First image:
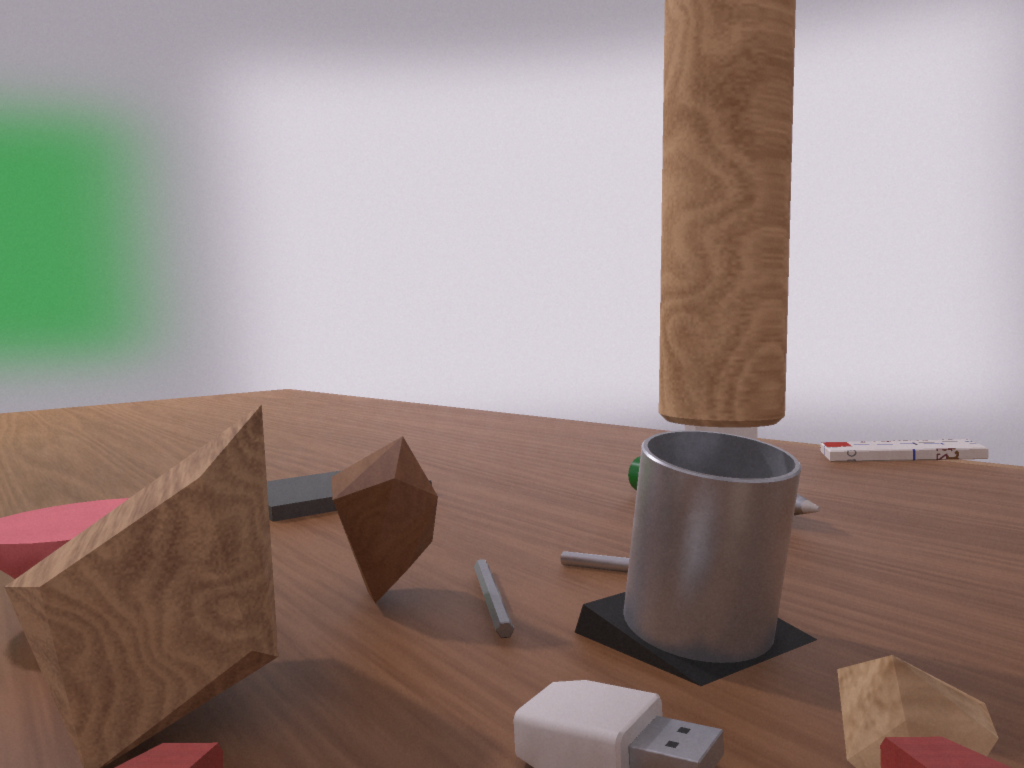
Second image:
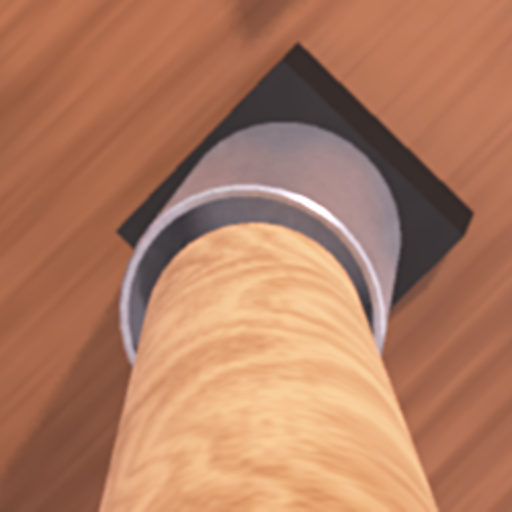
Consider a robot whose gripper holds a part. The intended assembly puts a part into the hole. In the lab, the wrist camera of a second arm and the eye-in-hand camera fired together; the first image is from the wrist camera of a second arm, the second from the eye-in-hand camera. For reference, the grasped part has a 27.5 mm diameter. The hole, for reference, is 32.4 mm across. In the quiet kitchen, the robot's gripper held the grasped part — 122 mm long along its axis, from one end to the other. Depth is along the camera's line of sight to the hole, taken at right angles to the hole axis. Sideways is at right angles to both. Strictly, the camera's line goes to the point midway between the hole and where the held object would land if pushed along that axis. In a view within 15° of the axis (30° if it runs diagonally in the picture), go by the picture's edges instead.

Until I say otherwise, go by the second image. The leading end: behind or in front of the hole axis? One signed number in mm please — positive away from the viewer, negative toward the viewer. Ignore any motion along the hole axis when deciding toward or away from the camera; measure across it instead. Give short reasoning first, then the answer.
The second image: leading end at (254,331), hole at (249,318)
The first image: leading end at (720,420), hole at (720,453)
Let g be the gap along the axis, d the offset away from the second image's camera, and s the offset to the right in the second image
s ≈ 1.2 mm
In the second image it looks 1.2 mm out along the axis: 0.34 g + 0.94 d - 0.01 s = 1.2
In the first image it looks 7.2 mm out along the axis: 0.96 g - 0.1 d + 0.28 s = 7.2
Solving: g = 7.0 mm, d = -1.2 mm
=> -1.2

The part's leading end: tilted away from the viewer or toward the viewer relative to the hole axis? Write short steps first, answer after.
Leading end at (254,331)
50 mm back along its center line: (261,450)
If it were straight, that would be at (183,499)
The difference has a component of 73.7 px toward the viewer
At about 9.96 px/mm, that's 73.7 / 9.96 = 7.4 mm
Its tail end leans asin(7.4 / 50) = 9° that way, so its leading end points away from the viewer
=> away

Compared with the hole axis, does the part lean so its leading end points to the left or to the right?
left
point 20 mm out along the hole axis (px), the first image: (731,366)
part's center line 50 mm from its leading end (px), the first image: (725,194)
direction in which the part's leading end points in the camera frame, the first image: [0.00, 1.00, 0.08]
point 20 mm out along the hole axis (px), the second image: (226,371)
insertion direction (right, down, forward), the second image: [0.16, -0.06, 0.98]
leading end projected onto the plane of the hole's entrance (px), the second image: (261,313)
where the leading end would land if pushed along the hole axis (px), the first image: (716,450)
